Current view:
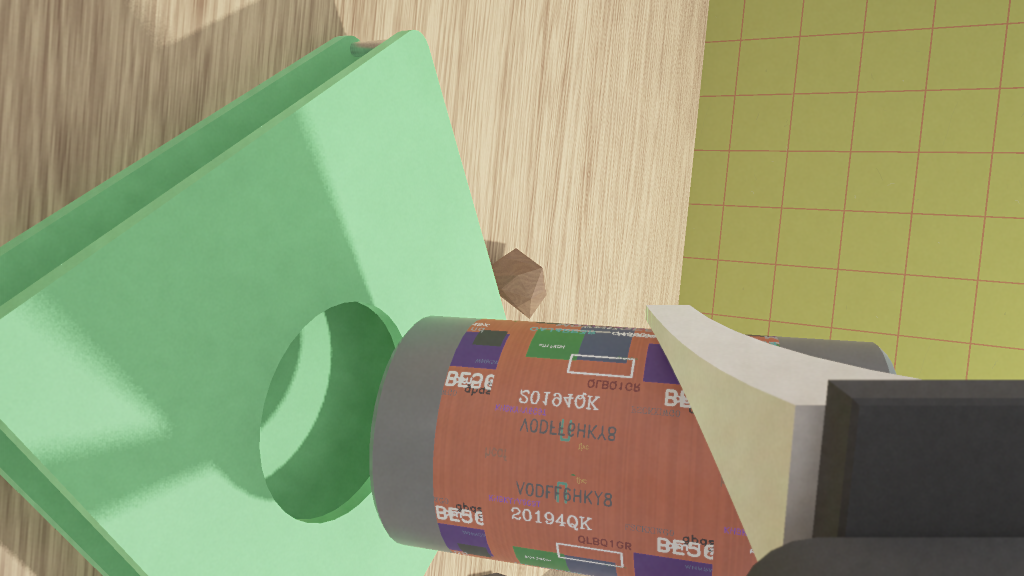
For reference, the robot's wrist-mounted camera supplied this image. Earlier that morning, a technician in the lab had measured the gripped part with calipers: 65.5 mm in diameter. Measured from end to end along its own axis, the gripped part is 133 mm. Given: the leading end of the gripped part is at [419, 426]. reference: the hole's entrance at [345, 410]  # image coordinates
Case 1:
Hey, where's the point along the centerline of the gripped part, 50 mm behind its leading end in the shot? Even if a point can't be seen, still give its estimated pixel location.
[587, 445]

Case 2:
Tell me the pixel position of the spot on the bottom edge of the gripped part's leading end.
[403, 536]

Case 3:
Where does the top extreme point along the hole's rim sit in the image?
[374, 305]

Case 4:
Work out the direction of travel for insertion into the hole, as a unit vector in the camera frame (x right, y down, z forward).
[-0.88, -0.10, 0.46]

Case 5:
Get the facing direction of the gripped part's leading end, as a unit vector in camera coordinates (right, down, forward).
[-0.96, -0.04, 0.28]

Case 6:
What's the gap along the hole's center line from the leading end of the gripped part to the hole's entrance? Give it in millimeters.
28.9 mm

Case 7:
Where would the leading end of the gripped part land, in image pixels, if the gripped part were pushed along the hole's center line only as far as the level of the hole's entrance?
[343, 409]

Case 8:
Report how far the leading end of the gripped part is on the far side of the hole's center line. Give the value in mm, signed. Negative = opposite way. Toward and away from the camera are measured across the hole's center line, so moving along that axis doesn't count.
-1.3

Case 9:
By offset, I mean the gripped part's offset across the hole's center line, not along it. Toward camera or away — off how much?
1.3 mm toward the camera.

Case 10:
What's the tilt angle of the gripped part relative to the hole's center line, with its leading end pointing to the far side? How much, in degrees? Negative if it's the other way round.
-9

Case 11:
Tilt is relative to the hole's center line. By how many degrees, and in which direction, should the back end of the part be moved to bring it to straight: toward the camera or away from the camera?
9°, toward the camera

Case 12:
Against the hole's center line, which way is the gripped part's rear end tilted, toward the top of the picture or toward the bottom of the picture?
up

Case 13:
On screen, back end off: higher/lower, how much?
Higher, 6°
